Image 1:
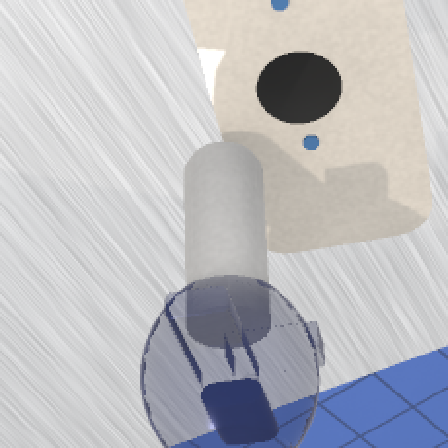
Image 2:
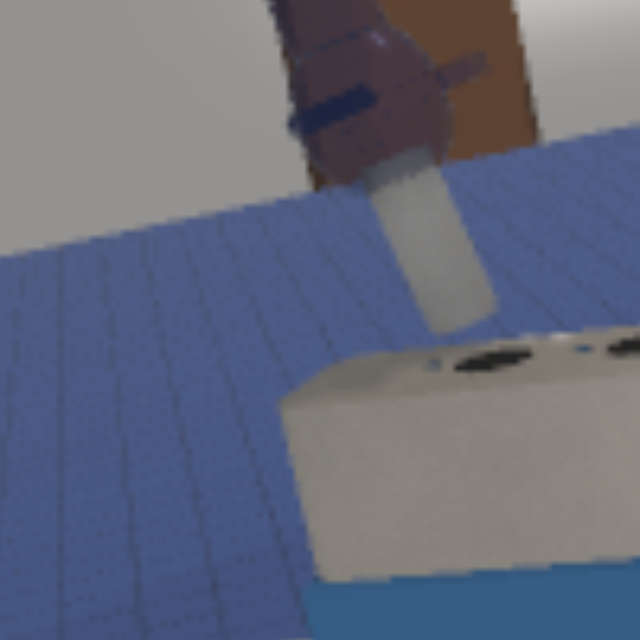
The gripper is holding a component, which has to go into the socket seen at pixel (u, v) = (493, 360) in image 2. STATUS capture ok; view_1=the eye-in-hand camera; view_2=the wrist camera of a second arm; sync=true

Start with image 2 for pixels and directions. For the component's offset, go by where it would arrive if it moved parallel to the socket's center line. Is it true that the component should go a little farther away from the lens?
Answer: No
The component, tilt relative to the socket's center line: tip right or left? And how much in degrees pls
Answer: Right, 13 deg
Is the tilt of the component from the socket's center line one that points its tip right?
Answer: Yes
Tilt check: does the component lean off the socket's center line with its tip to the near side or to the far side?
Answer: Near side
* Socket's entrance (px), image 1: (299, 88)
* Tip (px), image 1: (223, 163)
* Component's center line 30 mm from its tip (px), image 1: (230, 384)
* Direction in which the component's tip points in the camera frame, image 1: [-0.05, -0.87, 0.49]
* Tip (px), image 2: (467, 323)
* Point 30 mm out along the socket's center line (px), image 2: (444, 119)
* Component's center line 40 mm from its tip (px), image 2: (334, 29)
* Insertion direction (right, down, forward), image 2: [0.17, 0.94, 0.29]
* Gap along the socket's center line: 2.6 mm
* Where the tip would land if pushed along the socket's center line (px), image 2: (471, 342)
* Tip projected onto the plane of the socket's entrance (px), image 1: (222, 149)
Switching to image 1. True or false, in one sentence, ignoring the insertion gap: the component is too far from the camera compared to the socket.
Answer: True, it is too far from the camera.
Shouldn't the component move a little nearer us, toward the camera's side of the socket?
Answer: Yes
